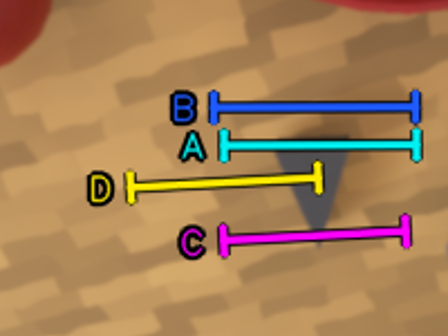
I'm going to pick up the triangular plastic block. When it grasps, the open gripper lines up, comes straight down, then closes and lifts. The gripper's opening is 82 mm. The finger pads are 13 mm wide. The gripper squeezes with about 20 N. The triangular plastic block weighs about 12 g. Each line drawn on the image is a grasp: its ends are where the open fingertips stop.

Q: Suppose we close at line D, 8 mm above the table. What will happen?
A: A finger hits the triangular plastic block on the way in.
